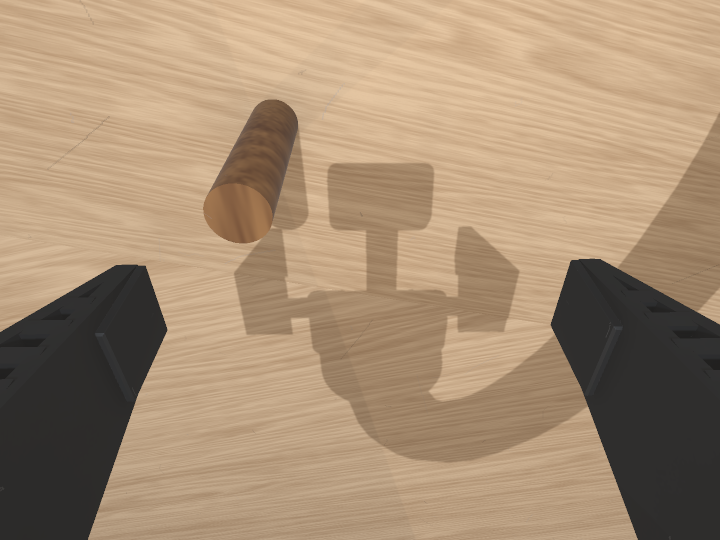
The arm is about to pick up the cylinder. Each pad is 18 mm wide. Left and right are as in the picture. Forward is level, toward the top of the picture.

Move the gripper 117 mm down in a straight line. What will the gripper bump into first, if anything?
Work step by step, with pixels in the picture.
Path of the gripper's tip: (358, 295) to (356, 114)
Height above the table: 146 mm to 29 mm
After 58 mm, a finger hits the cylinder at (221, 185).
Answer: The cylinder
